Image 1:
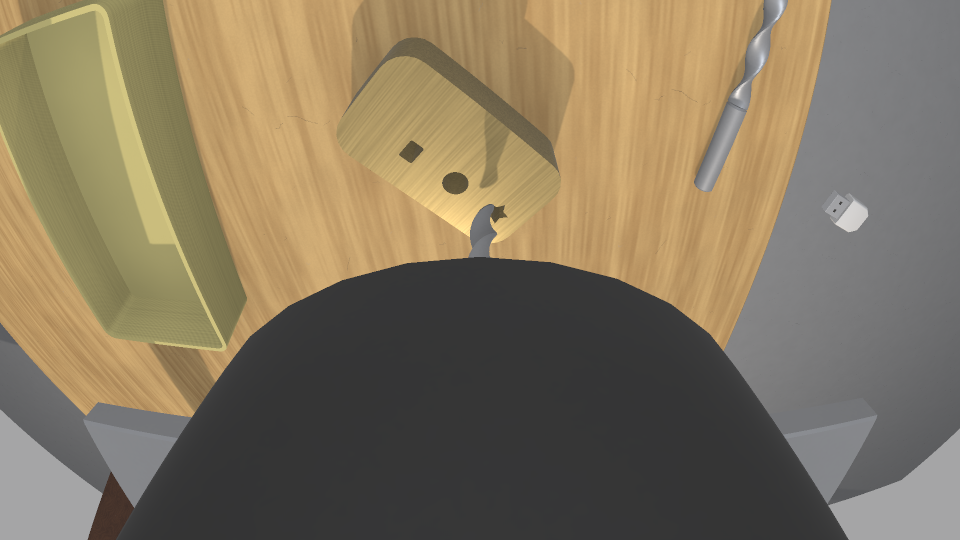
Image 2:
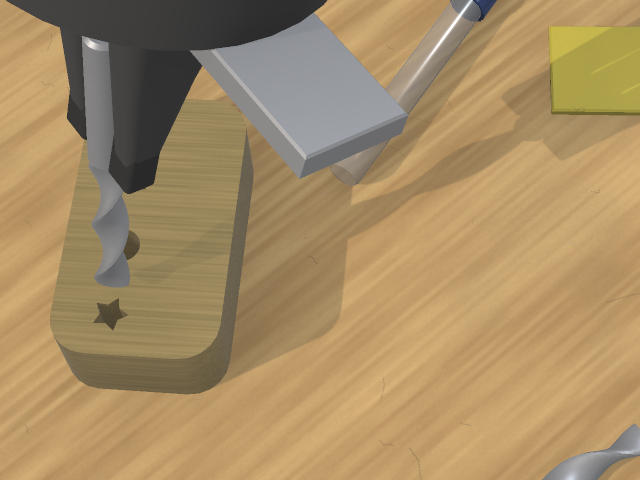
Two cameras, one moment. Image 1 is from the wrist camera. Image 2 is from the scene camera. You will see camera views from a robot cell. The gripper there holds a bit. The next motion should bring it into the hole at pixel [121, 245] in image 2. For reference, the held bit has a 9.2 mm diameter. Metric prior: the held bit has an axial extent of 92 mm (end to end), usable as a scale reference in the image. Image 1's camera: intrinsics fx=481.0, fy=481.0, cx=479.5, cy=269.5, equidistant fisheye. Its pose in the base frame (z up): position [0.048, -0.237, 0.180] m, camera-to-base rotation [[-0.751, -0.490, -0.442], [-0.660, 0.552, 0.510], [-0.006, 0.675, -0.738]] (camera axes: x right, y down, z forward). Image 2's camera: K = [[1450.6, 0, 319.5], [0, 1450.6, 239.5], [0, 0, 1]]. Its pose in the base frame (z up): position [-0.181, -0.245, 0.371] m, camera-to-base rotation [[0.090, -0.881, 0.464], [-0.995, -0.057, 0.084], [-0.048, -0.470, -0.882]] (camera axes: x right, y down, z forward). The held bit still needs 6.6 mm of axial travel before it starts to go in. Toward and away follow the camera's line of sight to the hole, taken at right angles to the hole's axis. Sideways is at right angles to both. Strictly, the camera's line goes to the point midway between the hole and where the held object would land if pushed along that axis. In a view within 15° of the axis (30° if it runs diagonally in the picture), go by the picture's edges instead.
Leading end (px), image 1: (484, 212)
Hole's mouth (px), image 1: (455, 183)
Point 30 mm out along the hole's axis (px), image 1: (450, 233)
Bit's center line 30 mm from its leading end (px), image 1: (482, 252)
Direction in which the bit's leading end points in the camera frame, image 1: [0.03, -0.52, 0.86]
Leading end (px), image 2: (112, 280)
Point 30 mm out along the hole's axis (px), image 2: (101, 189)
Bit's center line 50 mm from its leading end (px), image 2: (108, 159)
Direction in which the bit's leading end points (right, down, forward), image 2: [-0.10, 0.58, 0.81]
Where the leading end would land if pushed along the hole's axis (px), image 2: (116, 291)
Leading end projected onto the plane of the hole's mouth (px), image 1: (484, 202)
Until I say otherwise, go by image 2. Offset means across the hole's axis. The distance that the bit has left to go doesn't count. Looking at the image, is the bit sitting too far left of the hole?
Yes
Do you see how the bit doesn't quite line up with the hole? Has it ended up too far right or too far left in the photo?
It's ended up too far left.
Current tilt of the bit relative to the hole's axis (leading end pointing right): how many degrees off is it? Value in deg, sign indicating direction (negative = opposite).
-11
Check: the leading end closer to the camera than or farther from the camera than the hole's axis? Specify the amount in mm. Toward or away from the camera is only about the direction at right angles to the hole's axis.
Closer, 12.6 mm
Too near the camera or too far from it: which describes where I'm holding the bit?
Too near the camera.
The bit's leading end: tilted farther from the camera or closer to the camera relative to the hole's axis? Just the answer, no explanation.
Closer
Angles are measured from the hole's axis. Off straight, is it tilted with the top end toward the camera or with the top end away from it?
Top away
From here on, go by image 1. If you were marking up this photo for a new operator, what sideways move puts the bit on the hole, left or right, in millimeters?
Left, 11.2 mm
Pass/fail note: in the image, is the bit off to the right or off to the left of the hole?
Off to the right
